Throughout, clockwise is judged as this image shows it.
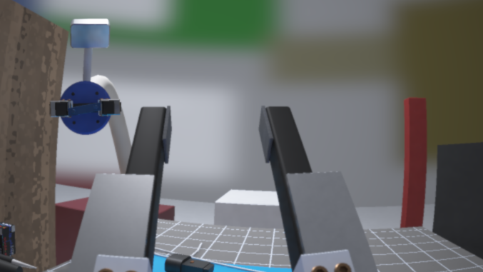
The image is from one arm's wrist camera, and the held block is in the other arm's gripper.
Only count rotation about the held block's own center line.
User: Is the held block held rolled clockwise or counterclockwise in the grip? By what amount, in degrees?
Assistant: Counterclockwise, 9°
